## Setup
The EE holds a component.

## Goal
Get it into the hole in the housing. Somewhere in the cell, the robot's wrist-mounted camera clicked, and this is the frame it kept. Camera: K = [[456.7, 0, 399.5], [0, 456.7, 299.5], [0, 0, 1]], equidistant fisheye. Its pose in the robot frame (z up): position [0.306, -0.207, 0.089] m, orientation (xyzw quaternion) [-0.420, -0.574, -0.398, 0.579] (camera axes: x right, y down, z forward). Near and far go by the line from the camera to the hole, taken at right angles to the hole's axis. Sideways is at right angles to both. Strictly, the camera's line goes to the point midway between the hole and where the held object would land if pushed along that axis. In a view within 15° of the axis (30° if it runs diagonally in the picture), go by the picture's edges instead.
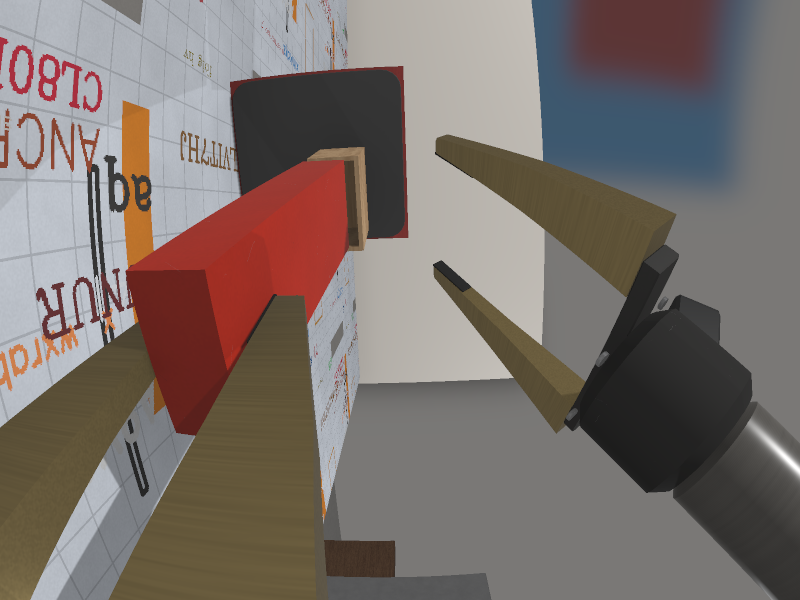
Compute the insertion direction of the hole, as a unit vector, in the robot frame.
[-0.70, 0.71, 0.00]
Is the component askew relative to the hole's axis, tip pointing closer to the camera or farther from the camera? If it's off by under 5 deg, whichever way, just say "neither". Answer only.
neither
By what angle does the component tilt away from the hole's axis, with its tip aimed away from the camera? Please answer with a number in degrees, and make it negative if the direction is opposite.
-3
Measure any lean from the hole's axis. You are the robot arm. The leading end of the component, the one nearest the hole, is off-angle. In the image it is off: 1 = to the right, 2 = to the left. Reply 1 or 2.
1
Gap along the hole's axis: 5.7 mm
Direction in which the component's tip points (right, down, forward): [0.08, -0.43, 0.90]
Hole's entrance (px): x=335, y=205
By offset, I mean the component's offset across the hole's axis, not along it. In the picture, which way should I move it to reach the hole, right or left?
right
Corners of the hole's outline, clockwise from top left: x=311, y=163, x=353, y=160, x=359, y=246, x=319, y=248
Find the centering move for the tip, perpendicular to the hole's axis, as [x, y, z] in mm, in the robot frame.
[1.3, 1.3, 3.4]
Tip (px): x=326, y=205
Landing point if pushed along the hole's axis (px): x=328, y=202
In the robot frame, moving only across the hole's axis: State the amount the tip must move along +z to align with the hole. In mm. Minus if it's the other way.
+3.4
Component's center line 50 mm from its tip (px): x=292, y=240
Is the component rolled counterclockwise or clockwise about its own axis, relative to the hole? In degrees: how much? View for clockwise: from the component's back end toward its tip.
Clockwise, 1 deg
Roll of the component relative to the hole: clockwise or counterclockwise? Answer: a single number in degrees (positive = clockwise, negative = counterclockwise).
+1
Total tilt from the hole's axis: 5 deg
